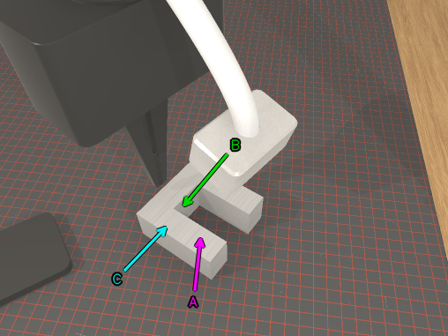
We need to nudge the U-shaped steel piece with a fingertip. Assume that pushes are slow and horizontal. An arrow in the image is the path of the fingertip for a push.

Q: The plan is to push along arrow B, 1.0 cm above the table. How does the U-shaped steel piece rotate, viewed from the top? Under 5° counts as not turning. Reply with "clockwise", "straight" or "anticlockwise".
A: anticlockwise
